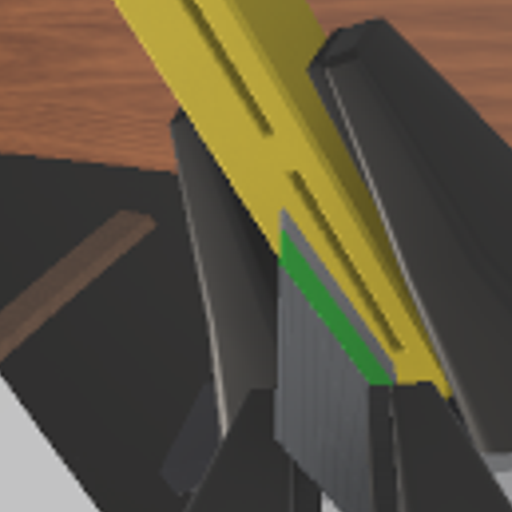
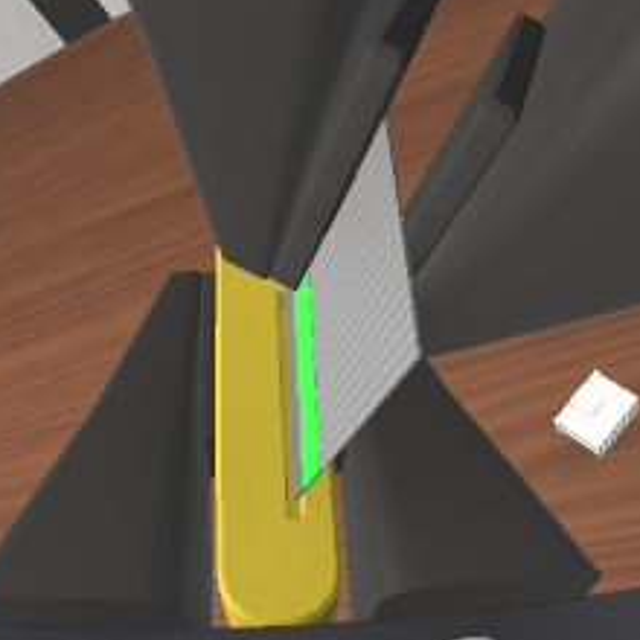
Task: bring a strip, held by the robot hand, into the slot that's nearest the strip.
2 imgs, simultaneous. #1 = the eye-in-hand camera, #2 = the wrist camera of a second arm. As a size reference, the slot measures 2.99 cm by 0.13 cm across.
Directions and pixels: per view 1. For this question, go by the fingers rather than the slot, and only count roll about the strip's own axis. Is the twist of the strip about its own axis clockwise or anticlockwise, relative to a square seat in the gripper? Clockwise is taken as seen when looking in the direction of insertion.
anticlockwise
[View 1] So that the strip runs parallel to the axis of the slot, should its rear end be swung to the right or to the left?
left
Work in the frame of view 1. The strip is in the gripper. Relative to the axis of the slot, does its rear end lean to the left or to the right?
right
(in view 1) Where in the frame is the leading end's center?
(341, 292)
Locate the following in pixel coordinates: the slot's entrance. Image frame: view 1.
(349, 267)
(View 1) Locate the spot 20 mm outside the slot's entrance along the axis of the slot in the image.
(309, 382)
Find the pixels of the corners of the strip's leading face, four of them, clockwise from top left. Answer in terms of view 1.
(283, 214), (287, 212), (392, 362), (389, 363)
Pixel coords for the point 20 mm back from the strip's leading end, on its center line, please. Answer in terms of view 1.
(346, 417)
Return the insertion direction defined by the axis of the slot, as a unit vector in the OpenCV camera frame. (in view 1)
[0.20, -0.74, 0.64]
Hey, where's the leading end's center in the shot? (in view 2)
(290, 372)
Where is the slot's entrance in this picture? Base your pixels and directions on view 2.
(288, 394)
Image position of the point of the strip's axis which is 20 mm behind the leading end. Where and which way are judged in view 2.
(343, 277)
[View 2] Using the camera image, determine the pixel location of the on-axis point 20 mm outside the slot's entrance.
(288, 288)
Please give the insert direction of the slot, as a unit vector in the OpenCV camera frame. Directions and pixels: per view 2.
[0.01, 0.61, 0.79]
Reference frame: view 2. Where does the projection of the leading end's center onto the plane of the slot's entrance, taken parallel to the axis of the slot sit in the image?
(290, 394)
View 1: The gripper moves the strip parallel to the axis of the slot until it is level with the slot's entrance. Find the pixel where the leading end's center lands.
(350, 267)
